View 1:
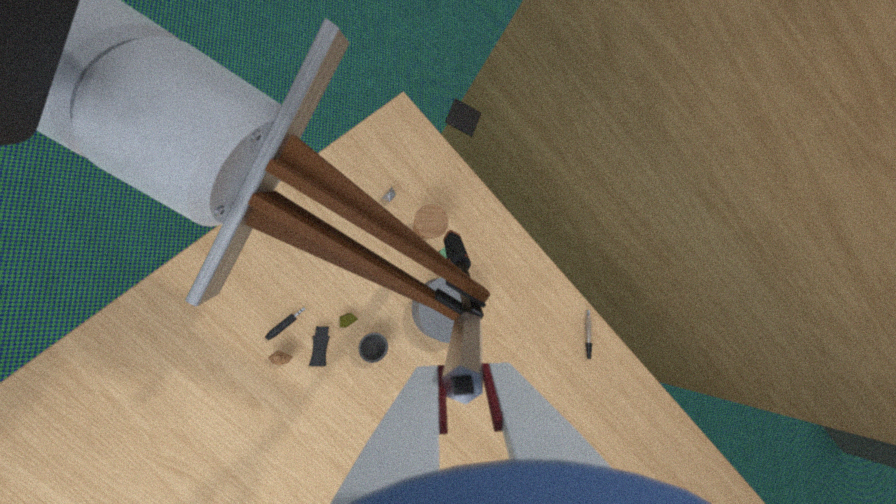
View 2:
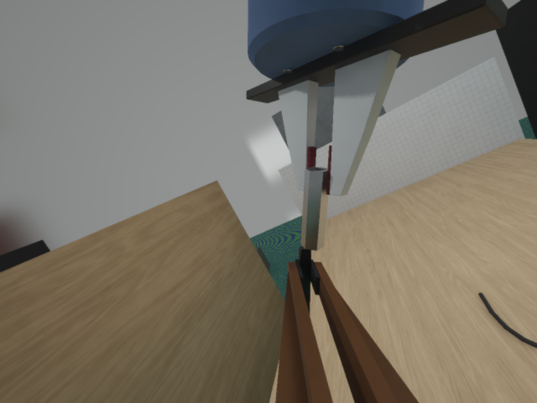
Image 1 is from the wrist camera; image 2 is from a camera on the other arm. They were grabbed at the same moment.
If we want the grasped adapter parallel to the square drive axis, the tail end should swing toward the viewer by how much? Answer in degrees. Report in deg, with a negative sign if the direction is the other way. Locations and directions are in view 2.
-10
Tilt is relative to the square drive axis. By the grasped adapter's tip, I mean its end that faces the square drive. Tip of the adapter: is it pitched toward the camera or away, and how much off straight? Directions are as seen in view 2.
Away, 10°
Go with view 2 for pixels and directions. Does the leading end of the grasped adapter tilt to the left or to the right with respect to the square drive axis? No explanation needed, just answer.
left
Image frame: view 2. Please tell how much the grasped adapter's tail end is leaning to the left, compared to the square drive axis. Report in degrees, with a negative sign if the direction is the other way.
-2
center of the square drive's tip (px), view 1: (474, 318)
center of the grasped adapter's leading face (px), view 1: (468, 325)
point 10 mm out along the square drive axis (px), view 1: (478, 329)
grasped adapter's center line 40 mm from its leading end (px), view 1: (463, 376)
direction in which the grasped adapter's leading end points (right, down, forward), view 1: [0.10, -0.18, 0.98]
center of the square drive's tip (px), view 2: (305, 247)
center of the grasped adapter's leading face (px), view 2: (312, 245)
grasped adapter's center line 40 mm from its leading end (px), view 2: (317, 178)
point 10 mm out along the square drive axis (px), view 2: (305, 231)
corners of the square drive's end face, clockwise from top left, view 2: (299, 246), (308, 246), (310, 249), (301, 249)
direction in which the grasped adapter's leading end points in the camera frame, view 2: [-0.01, 0.94, 0.33]
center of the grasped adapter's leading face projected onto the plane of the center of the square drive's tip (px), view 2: (312, 248)
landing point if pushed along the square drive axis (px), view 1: (467, 323)
